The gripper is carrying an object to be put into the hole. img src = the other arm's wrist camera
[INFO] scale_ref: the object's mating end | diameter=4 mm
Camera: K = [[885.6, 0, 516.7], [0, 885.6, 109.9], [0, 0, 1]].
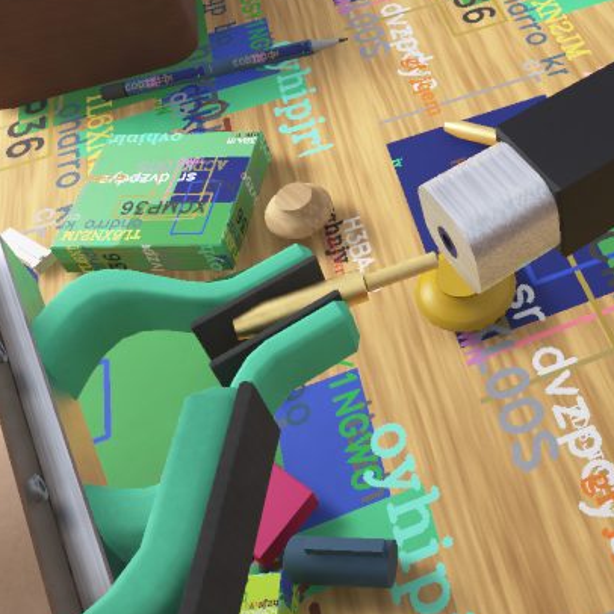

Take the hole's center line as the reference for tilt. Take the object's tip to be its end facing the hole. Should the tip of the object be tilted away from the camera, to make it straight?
Yes
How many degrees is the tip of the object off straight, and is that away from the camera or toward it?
4°, toward the camera
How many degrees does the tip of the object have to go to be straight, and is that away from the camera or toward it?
4°, away from the camera
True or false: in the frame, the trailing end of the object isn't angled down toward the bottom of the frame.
True
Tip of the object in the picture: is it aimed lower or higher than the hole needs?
lower
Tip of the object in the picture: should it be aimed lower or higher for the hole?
higher
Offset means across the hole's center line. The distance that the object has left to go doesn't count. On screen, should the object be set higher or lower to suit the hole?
higher
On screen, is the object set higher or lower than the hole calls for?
lower
